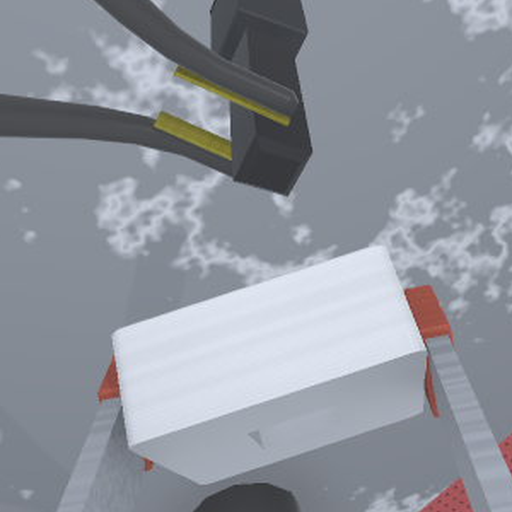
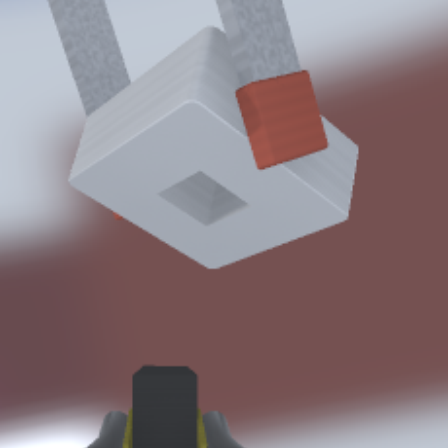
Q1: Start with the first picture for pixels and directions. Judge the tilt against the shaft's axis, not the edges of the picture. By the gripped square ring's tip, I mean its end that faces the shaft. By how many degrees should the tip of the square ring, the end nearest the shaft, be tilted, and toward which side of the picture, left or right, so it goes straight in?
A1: 10.0° to the right
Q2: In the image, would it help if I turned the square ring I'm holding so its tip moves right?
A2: Yes
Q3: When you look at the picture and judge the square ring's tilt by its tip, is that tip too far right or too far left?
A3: The tip is too far left.
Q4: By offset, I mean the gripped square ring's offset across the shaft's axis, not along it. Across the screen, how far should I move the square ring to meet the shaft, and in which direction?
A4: 3 mm to the right
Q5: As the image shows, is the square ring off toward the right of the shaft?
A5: No
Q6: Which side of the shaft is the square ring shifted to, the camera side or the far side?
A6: The far side, 7 mm.
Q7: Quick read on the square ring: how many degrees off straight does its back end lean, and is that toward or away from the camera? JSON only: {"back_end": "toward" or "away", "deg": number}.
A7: {"back_end": "away", "deg": 19.6}
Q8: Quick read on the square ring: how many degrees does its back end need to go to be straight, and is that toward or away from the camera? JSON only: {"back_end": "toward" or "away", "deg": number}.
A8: {"back_end": "toward", "deg": 19.6}
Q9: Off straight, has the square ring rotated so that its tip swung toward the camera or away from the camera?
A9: Toward the camera
